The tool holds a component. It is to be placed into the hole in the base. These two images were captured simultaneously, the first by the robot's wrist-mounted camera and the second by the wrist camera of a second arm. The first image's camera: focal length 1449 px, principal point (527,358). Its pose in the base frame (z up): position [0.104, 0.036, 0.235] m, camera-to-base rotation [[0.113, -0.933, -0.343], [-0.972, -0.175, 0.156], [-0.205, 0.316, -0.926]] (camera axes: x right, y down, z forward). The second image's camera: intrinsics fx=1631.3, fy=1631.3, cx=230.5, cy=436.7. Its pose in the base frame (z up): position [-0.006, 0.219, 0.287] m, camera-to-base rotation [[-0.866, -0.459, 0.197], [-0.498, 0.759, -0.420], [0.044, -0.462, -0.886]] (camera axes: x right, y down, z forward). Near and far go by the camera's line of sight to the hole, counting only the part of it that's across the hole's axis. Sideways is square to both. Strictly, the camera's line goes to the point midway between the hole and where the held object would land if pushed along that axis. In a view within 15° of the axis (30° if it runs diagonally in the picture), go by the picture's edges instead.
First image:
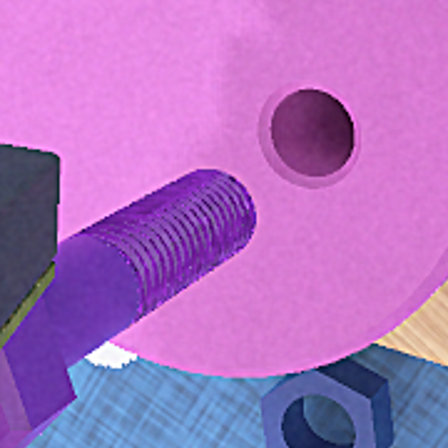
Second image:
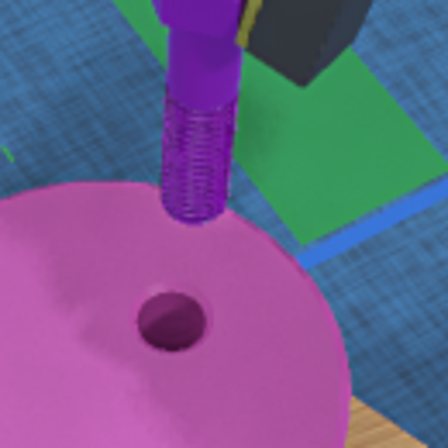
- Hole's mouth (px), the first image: (309,135)
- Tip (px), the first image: (215,212)
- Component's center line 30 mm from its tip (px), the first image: (73,297)
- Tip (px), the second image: (193,199)
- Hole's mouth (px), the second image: (171,317)
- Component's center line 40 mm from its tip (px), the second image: (208,14)
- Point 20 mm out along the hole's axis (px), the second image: (173,247)
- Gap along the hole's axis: 33 mm
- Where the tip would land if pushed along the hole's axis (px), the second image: (189,317)
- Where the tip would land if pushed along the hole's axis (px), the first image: (318,155)
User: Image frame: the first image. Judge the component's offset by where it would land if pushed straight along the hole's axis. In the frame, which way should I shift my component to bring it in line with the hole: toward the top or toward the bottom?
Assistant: top
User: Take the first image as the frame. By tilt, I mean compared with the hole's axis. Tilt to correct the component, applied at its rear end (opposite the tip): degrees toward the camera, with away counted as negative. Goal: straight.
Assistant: 2°
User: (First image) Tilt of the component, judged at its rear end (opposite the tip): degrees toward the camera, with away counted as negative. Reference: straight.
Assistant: -2°
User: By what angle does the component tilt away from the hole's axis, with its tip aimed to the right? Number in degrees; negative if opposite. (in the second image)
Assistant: -1
